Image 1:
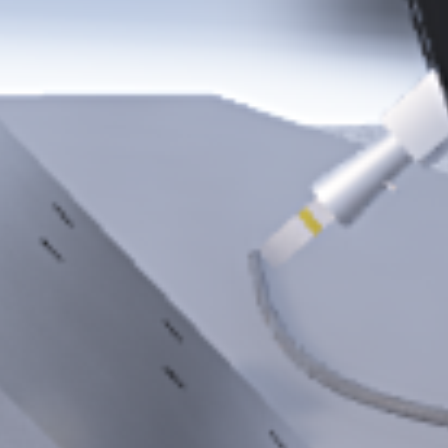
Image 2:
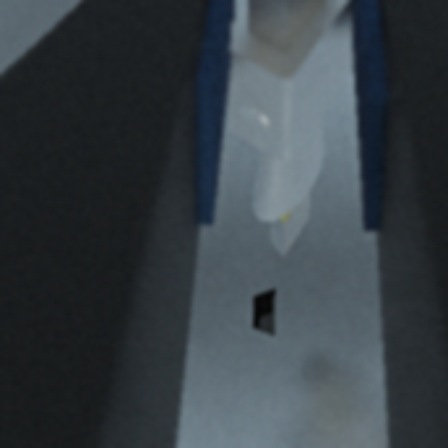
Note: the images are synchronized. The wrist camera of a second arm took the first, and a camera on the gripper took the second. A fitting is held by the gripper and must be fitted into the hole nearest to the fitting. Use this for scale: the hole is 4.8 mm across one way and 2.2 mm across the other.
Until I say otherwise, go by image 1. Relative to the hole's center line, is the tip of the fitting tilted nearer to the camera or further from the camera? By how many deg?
5.6 degrees further
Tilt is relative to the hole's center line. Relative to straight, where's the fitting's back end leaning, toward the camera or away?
It's leaning toward the camera.
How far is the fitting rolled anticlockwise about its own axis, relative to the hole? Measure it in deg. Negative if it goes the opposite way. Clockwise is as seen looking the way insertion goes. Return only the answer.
-31.0
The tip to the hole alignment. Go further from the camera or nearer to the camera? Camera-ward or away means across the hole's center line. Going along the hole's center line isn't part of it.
Further
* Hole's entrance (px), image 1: x=173, y=331
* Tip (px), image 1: x=267, y=259
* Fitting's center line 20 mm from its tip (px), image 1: x=365, y=175
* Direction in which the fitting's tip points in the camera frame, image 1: [-0.73, 0.64, 0.24]
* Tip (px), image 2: x=287, y=233
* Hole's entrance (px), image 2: x=263, y=311
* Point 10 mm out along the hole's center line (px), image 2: x=254, y=273
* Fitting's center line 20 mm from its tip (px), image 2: x=290, y=137
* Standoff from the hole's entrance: 19.5 mm
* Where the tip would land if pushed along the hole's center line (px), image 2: x=303, y=312
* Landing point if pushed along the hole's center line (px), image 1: x=173, y=339
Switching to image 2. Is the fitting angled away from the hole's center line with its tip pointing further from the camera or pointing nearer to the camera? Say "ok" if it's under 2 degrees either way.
Further
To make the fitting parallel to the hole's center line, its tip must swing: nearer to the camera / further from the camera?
Nearer
